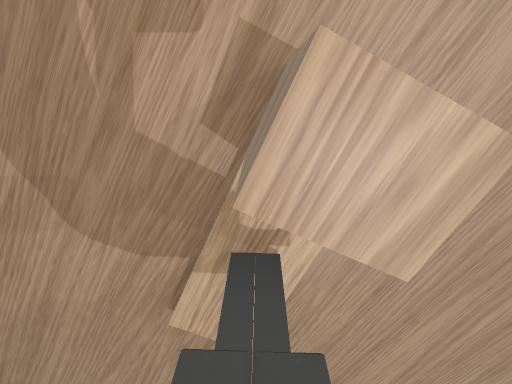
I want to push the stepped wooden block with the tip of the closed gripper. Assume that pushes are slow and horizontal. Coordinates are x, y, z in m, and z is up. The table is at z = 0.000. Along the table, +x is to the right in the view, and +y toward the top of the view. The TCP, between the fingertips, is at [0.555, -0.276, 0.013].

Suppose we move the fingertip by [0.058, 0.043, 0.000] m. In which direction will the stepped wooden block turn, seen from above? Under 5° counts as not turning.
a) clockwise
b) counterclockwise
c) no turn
b

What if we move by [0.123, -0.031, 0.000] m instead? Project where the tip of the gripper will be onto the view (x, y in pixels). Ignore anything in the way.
[465, 309]

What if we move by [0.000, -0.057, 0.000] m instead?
[255, 336]

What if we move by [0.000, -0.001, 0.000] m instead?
[255, 265]

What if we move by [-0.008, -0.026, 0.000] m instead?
[241, 299]
